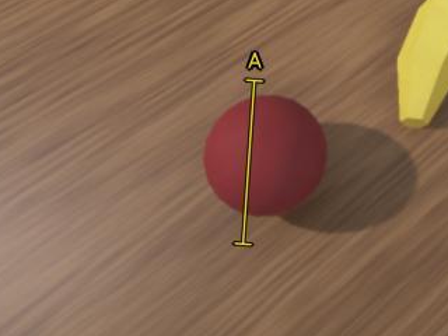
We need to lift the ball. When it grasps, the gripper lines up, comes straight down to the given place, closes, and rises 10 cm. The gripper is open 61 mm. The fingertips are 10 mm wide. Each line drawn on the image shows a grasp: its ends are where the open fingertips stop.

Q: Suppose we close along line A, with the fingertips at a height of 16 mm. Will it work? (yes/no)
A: yes
